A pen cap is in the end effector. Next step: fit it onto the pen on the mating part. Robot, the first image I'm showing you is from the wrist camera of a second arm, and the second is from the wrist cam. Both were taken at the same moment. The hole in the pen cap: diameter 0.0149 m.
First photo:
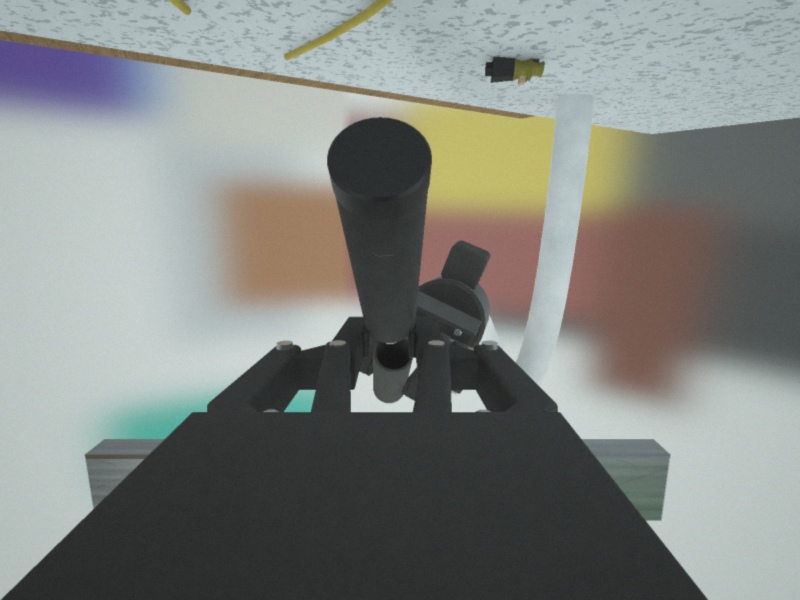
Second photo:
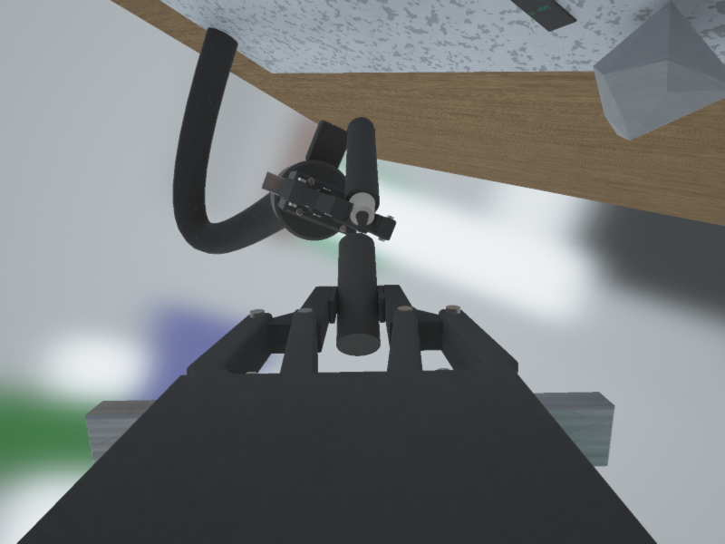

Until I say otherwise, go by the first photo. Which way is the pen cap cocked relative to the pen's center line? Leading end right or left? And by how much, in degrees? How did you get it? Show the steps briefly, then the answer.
Leading end at (393,352)
50 mm back along its center line: (389,385)
If it were straight, that would be at (394,377)
The difference has a component of 6.0 px left
At about 1.93 px/mm, that's 6.0 / 1.93 = 3.1 mm
Its back end leans asin(3.1 / 50) = 4° that way, so its leading end points right
=> Right, 4°

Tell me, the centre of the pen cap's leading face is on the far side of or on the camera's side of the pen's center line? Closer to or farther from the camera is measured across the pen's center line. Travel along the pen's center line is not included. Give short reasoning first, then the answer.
The first photo: leading end at (393,352), pen at (390,334)
The second photo: leading end at (356,245), pen at (362,225)
Let g be the gap along the axis, d the offset away from the first photo's camera, and s the offset to the right in the first photo
s ≈ 0.8 mm
In the first photo it looks 7.4 mm out along the axis: 0.3 g - 0.95 d + 0.01 s = 7.4
In the second photo it looks 9.3 mm out along the axis: 0.6 g - 0.68 d - 0.41 s = 9.3
Solving: g = 11.3 mm, d = -4.2 mm
=> Camera's side

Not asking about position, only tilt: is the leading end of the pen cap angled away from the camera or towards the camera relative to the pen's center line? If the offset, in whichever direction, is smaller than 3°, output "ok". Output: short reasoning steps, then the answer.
Leading end at (393,352)
50 mm back along its center line: (389,385)
If it were straight, that would be at (394,377)
The difference has a component of 7.7 px towards the camera
At about 1.93 px/mm, that's 7.7 / 1.93 = 4.0 mm
Its back end leans asin(4.0 / 50) = 5° that way, so its leading end points away from the camera
=> Away
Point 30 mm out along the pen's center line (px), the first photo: (392,354)
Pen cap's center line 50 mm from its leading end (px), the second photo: (358,338)
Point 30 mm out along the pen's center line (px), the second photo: (363,267)
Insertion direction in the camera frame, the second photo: [-0.01, -0.69, 0.72]
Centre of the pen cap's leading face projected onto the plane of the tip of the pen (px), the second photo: (356,230)
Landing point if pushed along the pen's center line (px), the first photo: (393,344)
